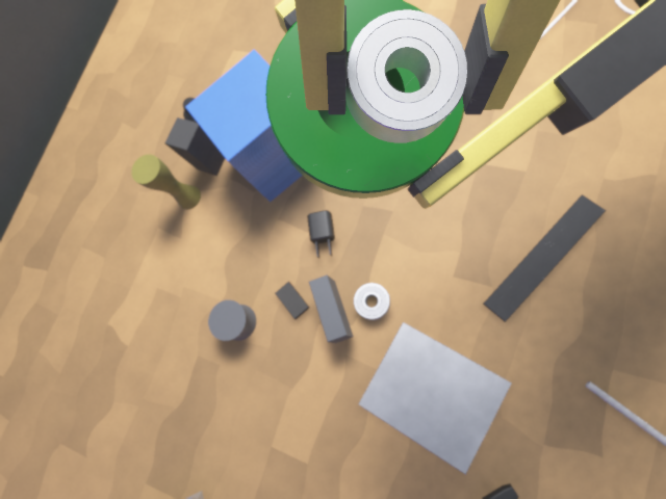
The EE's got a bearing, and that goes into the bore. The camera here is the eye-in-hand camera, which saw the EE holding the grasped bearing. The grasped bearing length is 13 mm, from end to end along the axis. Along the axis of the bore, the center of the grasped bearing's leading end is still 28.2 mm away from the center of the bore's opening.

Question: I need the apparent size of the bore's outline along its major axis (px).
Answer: 90 px

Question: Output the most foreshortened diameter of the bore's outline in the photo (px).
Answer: 89 px

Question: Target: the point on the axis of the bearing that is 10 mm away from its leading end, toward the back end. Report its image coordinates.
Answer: (405, 74)

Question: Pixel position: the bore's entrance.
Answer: (359, 94)

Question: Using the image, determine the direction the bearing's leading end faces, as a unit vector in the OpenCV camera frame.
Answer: [-0.02, 0.01, 1.00]

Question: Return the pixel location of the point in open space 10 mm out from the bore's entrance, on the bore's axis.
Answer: (361, 83)

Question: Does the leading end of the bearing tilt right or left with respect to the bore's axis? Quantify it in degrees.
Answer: Left, 2°

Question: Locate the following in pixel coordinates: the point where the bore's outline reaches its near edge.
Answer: (349, 138)

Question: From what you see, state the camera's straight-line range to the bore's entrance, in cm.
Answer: 16.4 cm

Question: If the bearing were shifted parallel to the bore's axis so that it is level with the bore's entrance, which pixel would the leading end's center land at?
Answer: (388, 118)

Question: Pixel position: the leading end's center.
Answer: (399, 88)

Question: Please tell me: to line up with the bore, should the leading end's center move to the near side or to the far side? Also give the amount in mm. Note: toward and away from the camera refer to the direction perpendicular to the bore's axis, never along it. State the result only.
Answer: Far side, 6.2 mm

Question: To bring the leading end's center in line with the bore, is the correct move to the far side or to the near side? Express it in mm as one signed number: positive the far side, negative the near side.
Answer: +6.2
